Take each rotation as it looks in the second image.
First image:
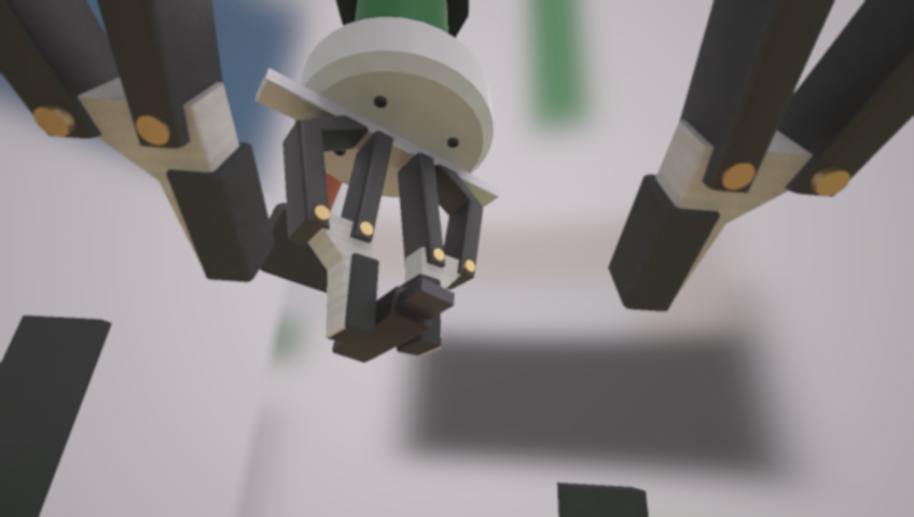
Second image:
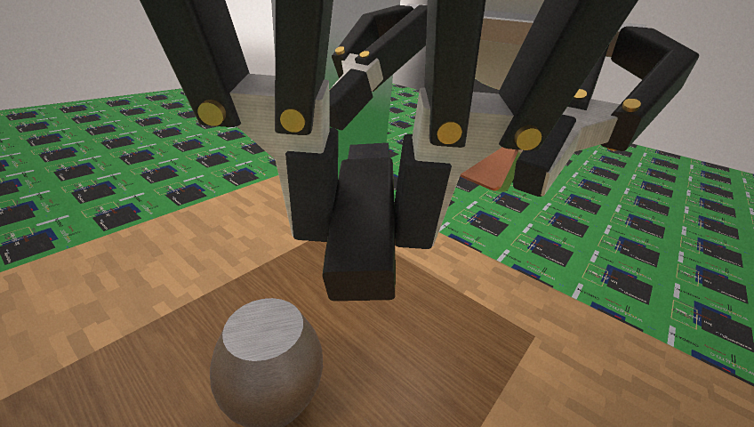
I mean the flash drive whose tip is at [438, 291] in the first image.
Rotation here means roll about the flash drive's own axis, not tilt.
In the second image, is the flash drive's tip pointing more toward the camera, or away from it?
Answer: Away

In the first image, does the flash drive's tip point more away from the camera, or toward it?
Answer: Toward

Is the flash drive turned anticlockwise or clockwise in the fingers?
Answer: Anticlockwise

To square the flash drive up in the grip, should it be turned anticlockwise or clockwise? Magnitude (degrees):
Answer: Clockwise, 8.7°
